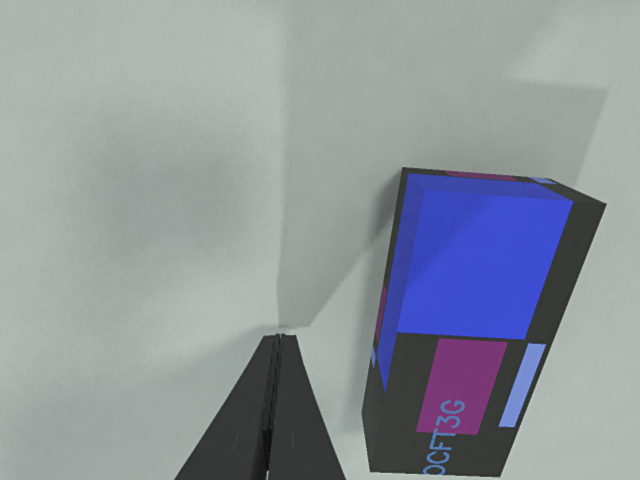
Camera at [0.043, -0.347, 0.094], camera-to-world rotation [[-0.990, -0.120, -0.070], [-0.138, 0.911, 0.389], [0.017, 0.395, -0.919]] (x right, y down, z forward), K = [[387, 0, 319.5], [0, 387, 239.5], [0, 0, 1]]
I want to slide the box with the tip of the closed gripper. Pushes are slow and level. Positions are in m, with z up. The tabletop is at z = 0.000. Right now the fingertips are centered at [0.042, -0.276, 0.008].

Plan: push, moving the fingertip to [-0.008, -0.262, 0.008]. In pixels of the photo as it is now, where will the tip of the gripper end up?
[444, 406]

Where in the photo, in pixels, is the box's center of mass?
[454, 333]

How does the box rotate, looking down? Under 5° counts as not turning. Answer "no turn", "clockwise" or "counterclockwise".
counterclockwise
